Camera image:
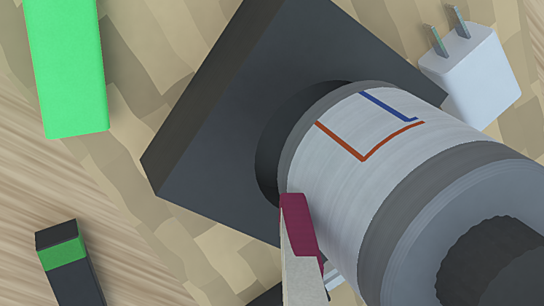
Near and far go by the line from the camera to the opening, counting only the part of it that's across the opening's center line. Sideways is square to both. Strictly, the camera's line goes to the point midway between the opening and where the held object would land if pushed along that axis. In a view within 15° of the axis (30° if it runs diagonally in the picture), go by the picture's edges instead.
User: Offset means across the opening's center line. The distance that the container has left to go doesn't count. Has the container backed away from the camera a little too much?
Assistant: No
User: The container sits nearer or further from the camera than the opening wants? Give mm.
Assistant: Nearer, 10.7 mm.
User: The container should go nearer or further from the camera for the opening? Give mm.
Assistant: Further, 10.7 mm.
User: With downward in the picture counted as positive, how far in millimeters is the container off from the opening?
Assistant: -4.5 mm
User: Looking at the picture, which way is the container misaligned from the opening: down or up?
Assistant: Up
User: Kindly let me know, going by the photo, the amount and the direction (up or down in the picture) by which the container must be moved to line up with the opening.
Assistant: Down, 4.5 mm
